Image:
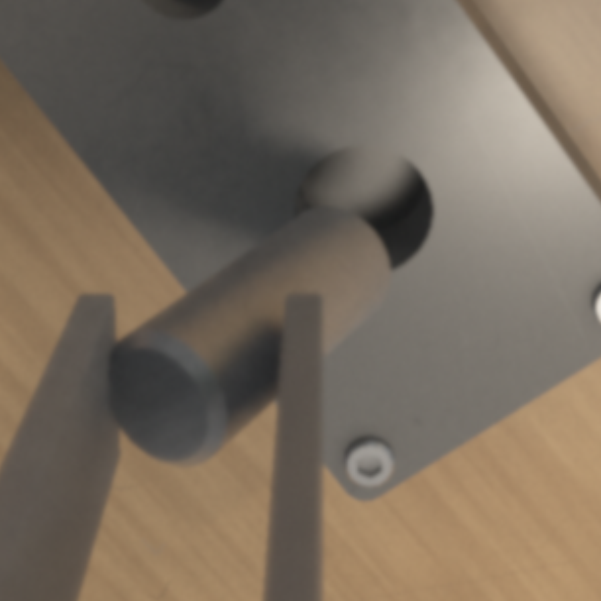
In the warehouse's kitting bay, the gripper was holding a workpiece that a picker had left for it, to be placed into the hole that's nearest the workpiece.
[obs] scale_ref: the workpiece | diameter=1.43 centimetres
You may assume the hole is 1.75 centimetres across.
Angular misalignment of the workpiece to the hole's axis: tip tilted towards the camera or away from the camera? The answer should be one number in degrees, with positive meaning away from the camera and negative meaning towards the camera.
-2
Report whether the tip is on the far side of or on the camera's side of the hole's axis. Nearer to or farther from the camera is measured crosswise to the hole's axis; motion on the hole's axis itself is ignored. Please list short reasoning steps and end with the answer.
Tip at (341, 259), hole at (364, 211)
Gap along the axis ≈ 10.3 mm
Pushed straight in, it lands at (341, 228)
Its miss has a component of 16.6 px away from the camera
Scale that way ≈ 7.46 px/mm
Offset = 16.6 / 7.46 = 2.2 mm
Final answer: far side
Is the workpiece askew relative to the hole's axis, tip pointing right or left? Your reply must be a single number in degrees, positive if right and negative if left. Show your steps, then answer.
Tip at (341, 259)
30 mm back along its center line: (201, 369)
If it were straight, that would be at (338, 379)
The difference has a component of 138.9 px left
At about 10.04 px/mm, that's 138.9 / 10.04 = 13.8 mm
Its back end leans asin(13.8 / 30) = 27° that way, so its tip points right
Final answer: 27
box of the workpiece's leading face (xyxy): [297, 212, 385, 306]
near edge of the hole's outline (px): (364, 145)
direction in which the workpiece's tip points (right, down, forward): [0.48, -0.24, 0.84]
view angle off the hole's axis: 21°
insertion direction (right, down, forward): [0.02, -0.24, 0.97]
